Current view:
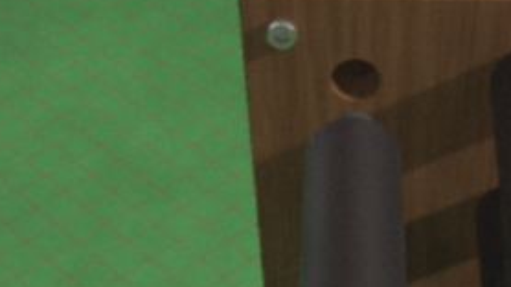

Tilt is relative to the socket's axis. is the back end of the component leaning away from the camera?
no

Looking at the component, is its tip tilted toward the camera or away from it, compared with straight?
away

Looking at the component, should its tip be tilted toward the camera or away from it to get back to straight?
toward

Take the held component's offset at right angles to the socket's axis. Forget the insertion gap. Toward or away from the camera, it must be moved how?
Away from the camera

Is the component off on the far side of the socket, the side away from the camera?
No

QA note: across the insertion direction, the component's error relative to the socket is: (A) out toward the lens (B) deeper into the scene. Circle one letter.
A
